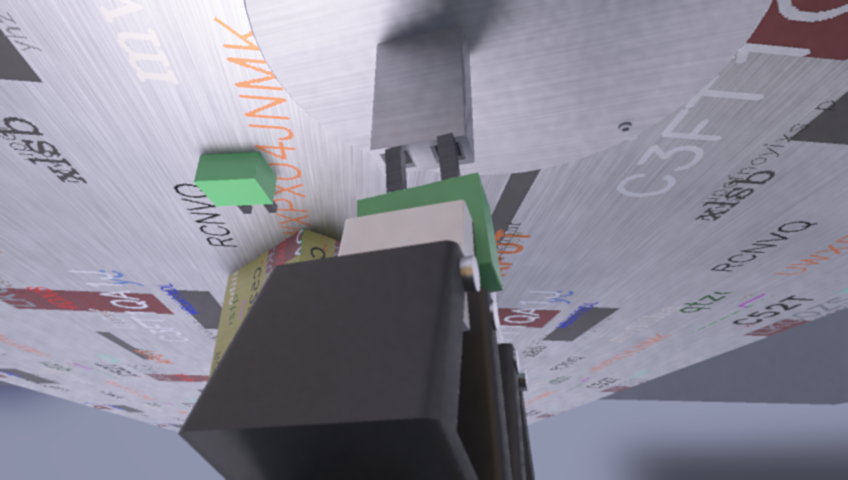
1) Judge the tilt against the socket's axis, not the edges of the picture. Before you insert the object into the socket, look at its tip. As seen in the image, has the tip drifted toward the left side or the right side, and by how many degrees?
The left side, 4 degrees
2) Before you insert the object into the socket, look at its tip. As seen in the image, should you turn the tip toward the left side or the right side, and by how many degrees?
The right side, 4 degrees
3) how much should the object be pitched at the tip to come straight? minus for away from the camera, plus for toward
+4°
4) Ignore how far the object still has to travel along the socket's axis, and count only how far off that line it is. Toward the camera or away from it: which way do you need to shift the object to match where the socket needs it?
Away
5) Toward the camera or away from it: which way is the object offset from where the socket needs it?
Toward
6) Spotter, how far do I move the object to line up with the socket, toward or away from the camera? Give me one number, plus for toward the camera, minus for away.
-5.3 mm
